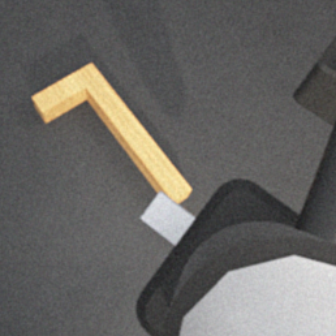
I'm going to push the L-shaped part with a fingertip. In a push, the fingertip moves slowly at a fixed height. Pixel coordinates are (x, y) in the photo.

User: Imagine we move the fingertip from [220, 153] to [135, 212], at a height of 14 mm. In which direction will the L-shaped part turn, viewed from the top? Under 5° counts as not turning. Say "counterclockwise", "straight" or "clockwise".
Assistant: clockwise
